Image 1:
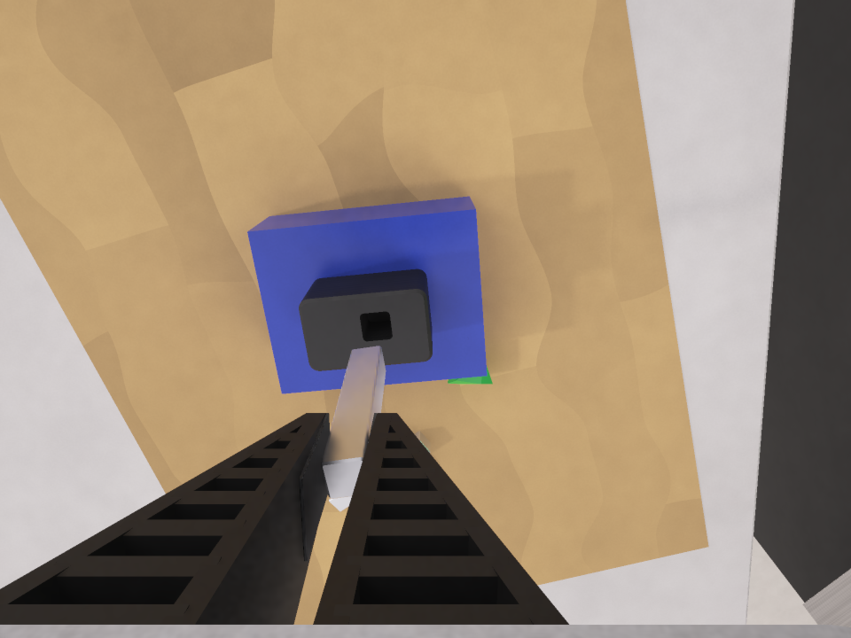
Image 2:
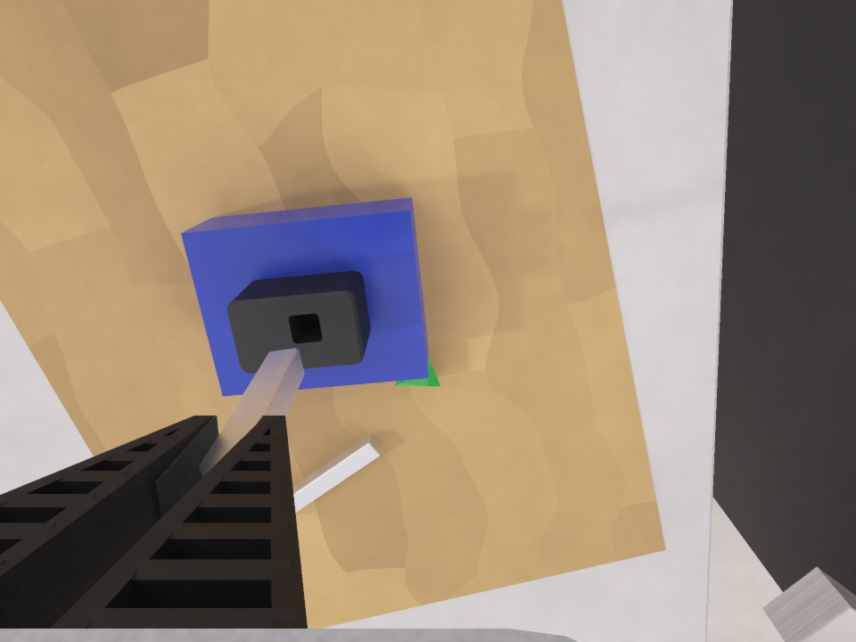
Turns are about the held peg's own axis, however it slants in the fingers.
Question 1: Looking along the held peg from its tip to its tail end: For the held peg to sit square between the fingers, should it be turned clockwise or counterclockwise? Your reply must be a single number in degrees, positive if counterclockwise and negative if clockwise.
+8
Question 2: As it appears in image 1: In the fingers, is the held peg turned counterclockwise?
yes
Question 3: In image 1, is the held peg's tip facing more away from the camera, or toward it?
away
